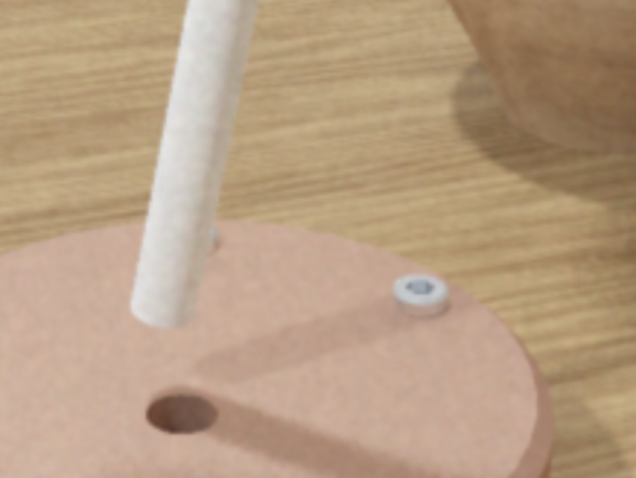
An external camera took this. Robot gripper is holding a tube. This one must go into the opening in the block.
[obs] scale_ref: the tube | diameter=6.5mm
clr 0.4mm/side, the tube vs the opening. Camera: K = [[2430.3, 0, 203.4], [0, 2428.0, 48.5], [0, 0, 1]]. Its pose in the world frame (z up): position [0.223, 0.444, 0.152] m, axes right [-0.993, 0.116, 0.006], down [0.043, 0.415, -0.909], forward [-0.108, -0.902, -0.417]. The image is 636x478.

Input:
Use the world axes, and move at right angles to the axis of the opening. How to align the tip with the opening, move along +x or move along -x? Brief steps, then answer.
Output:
Move right ≈ 1.9 mm, along [-0.99, 0.10, 0.00]
Move farther from the camera ≈ -4.2 mm, along [-0.10, -0.99, 0.00]
x: 1.9 × -0.99 + -4.2 × -0.1 = -1.5 mm
Final answer: -x
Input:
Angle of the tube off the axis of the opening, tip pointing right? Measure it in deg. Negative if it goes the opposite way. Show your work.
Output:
Tip at (162, 311)
30 mm back along its center line: (215, 41)
If it were straight, that would be at (162, 38)
The difference has a component of 53.2 px right
At about 10.54 px/mm, that's 53.2 / 10.54 = 5.0 mm
Its top leans asin(5.0 / 30) = 10° that way, so its tip points left
Final answer: -10
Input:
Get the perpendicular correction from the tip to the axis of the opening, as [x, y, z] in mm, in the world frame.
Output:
[-1.5, 4.3, 0.0]
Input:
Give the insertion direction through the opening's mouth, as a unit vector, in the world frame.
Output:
[0.00, 0.00, -1.00]
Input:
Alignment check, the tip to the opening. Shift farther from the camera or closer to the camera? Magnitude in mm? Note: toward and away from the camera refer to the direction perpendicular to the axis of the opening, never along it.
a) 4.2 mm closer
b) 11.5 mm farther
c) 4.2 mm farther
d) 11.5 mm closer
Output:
a
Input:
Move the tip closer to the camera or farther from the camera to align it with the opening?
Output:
closer
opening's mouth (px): (181, 414)
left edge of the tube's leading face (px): (131, 306)
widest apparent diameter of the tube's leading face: 64 px
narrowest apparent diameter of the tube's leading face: 32 px
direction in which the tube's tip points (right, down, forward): [-0.17, 0.90, 0.40]
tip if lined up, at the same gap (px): (182, 332)
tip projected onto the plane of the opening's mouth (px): (162, 391)
